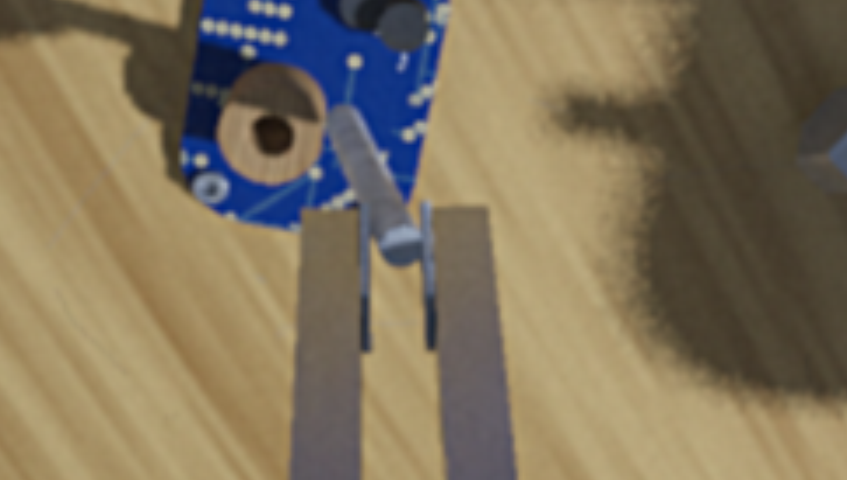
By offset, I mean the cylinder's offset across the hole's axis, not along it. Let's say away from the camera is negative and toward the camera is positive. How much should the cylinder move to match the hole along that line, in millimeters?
-5.0 mm

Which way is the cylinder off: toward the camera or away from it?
Toward the camera, 5.0 mm.

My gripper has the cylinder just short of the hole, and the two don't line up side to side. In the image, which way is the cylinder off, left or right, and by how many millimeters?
Right, 9.6 mm

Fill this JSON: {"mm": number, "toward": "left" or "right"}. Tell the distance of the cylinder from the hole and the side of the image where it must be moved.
{"mm": 9.6, "toward": "left"}

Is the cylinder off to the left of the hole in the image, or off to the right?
It's off to the right.

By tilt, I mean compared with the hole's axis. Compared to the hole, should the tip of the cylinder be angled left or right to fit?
Right.

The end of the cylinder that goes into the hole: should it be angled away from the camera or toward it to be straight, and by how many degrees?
Toward the camera, 2°
